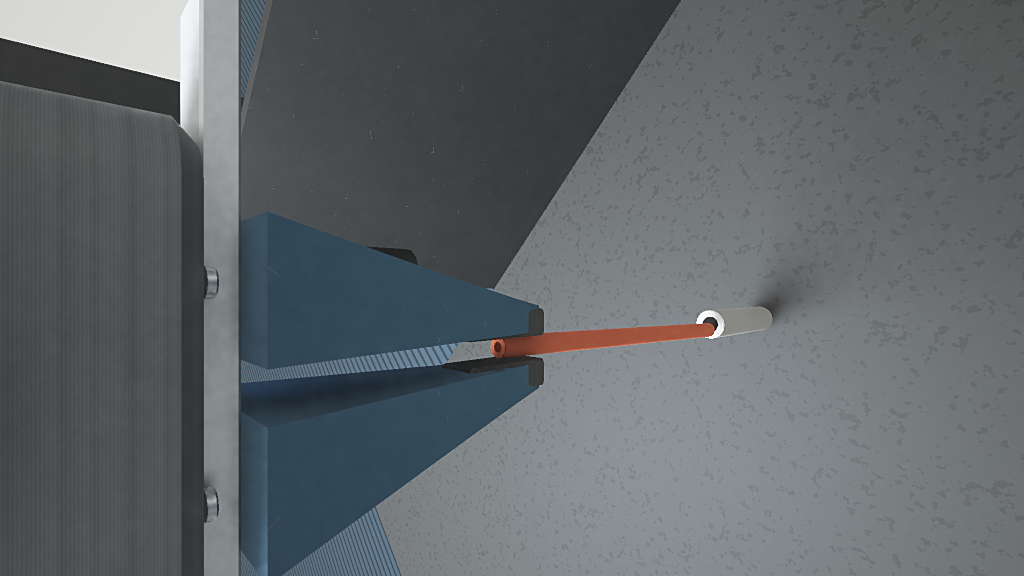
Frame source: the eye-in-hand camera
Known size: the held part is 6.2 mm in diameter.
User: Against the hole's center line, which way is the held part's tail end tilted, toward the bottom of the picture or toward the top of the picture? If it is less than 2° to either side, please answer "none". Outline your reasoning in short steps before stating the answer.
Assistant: Tip at (707, 329)
50 mm back along its center line: (648, 334)
If it were straight, that would be at (649, 337)
The difference has a component of 3.1 px toward the top of the picture
At about 2.66 px/mm, that's 3.1 / 2.66 = 1.2 mm
Its tail end leans asin(1.2 / 50) = 1° that way, so its tip points toward the bottom of the picture
Answer: none
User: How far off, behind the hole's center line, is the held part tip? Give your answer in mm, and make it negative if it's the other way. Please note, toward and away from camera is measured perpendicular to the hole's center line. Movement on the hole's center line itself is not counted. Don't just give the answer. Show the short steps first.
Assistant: Tip at (707, 329), hole at (709, 324)
Gap along the axis ≈ 0.2 mm
Pushed straight in, it lands at (708, 329)
Its miss has a component of 2.6 px away from the viewer
Scale that way ≈ 2.17 px/mm
Offset = 2.6 / 2.17 = 1.2 mm
Answer: +1.2
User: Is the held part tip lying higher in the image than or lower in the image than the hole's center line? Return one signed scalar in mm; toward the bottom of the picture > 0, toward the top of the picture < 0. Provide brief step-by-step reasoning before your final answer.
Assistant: Tip at (707, 329), hole at (709, 324)
Gap along the axis ≈ 0.2 mm
Pushed straight in, it lands at (708, 329)
Its miss has a component of 5.2 px toward the bottom of the picture
Scale that way ≈ 2.25 px/mm
Offset = 5.2 / 2.25 = 2.3 mm
Answer: +2.3
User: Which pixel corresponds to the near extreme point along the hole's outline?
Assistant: (717, 323)
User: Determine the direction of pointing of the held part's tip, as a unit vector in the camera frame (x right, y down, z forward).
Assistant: [0.73, 0.02, 0.68]
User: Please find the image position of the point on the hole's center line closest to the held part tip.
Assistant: (709, 324)
